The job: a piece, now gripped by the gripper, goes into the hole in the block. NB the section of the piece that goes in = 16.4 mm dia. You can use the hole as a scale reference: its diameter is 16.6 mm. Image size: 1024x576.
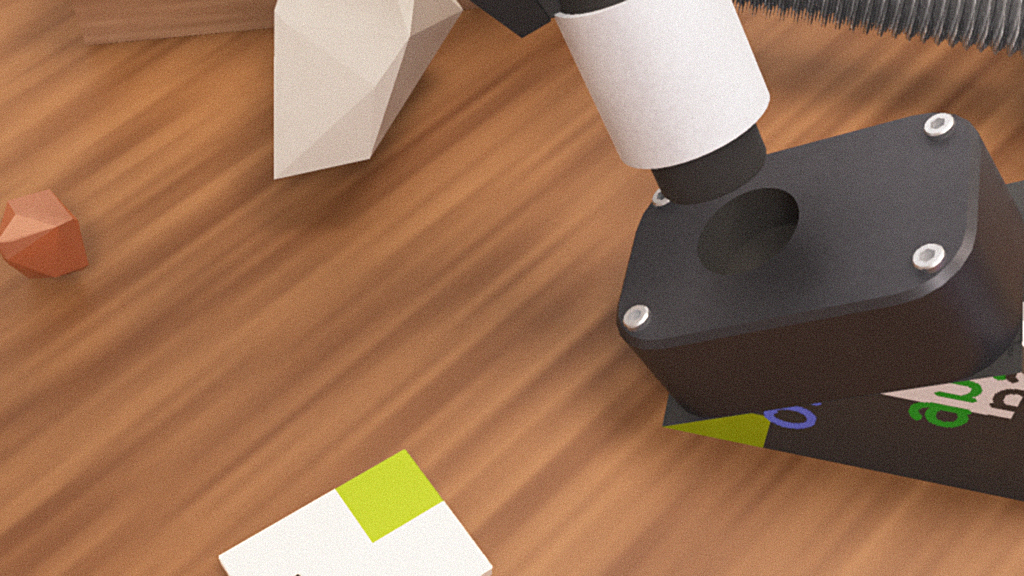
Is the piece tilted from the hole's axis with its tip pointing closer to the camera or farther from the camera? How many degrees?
closer, 12°
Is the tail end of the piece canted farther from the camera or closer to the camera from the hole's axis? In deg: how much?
farther, 12°
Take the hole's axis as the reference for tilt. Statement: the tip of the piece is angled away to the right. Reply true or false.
false
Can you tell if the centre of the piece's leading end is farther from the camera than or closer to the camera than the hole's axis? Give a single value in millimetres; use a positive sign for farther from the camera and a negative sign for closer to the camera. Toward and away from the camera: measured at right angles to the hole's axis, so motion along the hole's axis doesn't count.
3.9
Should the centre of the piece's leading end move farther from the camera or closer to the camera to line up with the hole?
closer
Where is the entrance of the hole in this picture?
[747, 230]
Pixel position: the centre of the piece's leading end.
[715, 174]
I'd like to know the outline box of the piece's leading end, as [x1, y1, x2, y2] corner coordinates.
[665, 145, 765, 204]
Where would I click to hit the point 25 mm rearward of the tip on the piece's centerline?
[649, 24]
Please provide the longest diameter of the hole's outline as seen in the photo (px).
113 px
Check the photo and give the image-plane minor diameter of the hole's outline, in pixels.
71 px
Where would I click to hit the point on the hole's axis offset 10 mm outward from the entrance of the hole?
[716, 186]
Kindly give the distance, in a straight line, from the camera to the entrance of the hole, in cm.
21.0 cm
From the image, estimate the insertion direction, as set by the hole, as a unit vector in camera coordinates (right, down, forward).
[0.55, 0.61, 0.58]
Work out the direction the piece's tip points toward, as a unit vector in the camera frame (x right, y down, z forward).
[0.43, 0.80, 0.43]
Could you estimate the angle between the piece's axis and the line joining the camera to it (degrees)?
65°
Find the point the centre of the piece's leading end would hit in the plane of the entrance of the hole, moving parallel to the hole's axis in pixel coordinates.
[742, 213]
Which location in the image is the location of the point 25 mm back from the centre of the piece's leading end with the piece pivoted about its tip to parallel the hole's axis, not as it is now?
[630, 54]
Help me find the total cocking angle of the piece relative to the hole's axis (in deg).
16°
